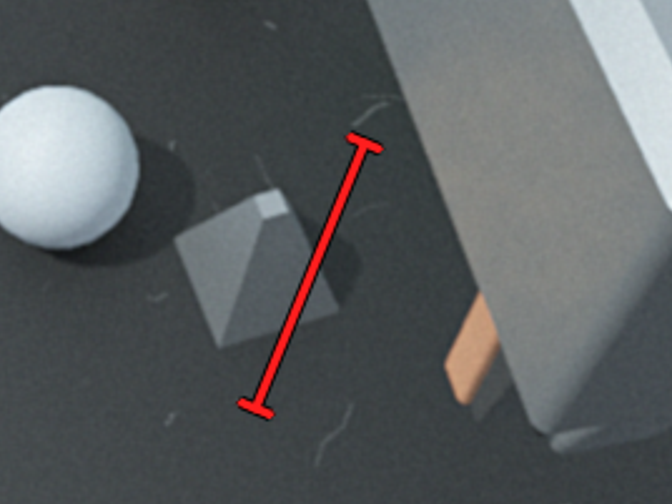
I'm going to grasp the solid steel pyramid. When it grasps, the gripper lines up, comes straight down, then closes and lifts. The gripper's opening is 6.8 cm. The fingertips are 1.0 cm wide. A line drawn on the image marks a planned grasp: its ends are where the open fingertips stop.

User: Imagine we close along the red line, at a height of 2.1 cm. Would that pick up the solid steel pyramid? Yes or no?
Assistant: No
